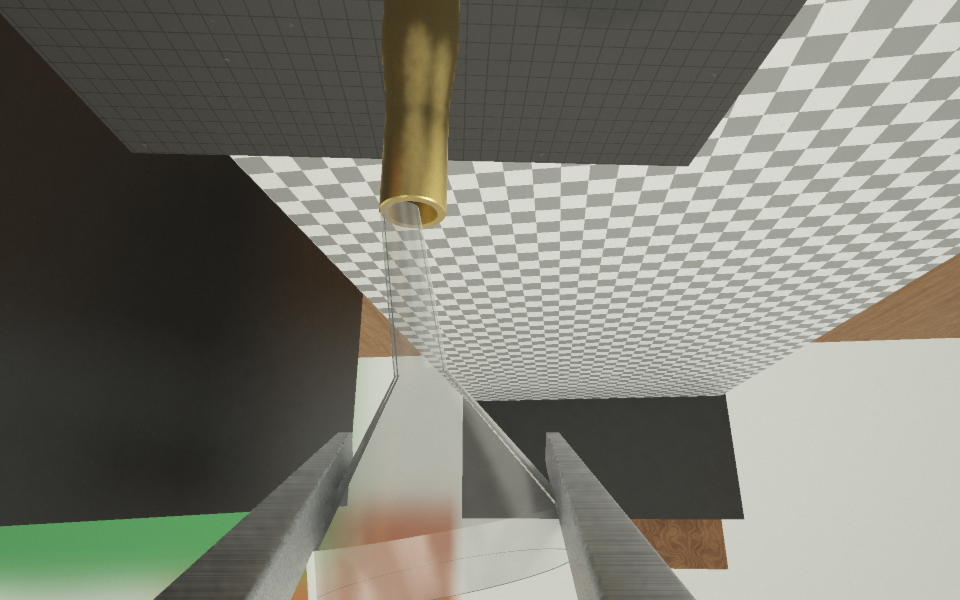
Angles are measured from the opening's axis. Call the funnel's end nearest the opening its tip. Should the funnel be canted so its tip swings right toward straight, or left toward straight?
Right

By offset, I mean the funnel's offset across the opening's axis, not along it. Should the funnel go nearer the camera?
No

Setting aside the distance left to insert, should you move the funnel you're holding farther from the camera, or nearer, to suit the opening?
Farther

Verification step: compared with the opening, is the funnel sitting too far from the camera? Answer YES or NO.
NO

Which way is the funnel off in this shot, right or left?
It's off to the left.
